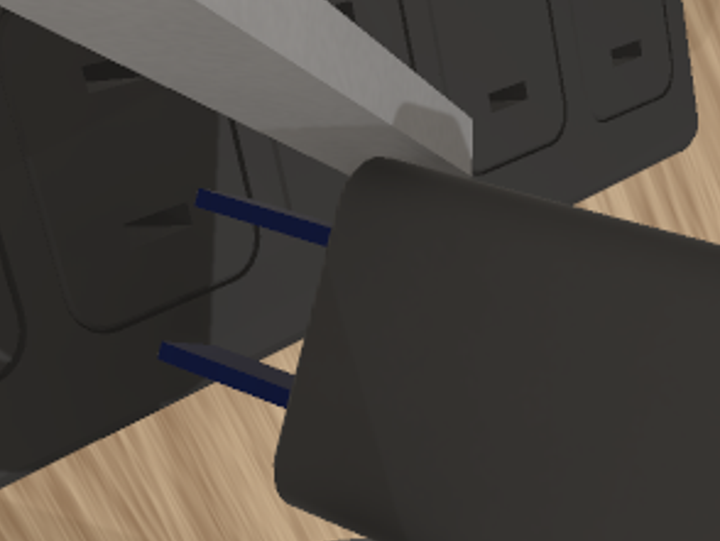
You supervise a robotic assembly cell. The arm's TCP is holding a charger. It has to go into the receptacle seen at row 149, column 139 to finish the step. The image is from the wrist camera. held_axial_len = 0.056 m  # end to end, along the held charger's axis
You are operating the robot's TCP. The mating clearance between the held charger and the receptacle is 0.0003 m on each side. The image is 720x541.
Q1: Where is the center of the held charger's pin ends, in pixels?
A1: [202, 276]
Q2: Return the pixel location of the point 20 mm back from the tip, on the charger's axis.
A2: [391, 341]
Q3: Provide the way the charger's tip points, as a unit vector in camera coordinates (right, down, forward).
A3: [-0.83, -0.27, 0.48]
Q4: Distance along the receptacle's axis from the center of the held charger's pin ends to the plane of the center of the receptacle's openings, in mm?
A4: 3 mm
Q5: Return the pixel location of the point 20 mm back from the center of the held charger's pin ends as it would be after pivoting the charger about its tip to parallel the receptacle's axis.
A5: [385, 280]
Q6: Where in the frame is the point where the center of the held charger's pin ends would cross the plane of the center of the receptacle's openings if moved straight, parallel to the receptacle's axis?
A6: [174, 276]
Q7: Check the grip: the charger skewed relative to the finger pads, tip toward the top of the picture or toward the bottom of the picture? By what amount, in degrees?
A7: 16° up
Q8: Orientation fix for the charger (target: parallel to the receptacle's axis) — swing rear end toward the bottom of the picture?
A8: no
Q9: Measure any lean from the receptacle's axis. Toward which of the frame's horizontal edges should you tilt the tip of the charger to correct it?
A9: Toward the bottom edge
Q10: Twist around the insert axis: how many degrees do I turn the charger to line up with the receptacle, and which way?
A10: 24°, counterclockwise
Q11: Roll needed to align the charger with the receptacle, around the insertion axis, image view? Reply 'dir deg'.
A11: ccw 24
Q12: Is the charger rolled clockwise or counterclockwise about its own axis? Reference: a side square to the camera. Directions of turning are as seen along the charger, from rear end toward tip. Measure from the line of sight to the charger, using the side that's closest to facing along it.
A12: counterclockwise
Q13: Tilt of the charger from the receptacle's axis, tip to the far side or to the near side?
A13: near side
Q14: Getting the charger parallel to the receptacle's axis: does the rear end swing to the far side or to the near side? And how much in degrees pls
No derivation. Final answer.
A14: 4° to the near side
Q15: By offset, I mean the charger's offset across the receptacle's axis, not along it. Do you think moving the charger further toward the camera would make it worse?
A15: No
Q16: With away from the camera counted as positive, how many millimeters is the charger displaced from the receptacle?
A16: 3 mm
